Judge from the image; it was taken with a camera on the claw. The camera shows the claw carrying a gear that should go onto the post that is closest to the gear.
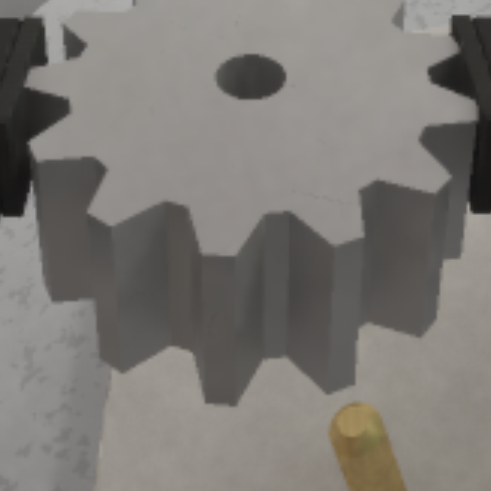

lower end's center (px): (250, 209)
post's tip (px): (352, 421)
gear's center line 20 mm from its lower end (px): (250, 79)
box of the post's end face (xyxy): [338, 406, 368, 436]
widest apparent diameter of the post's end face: 32 px
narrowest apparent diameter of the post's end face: 28 px
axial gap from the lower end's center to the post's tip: 43.0 mm
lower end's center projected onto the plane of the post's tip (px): (333, 428)
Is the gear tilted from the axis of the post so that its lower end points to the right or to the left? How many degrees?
left, 16°
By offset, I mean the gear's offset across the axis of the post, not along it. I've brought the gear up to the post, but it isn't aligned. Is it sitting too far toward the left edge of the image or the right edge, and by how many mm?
The left edge, 2.9 mm
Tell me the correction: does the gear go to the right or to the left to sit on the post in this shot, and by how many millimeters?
To the right, 2.9 millimeters
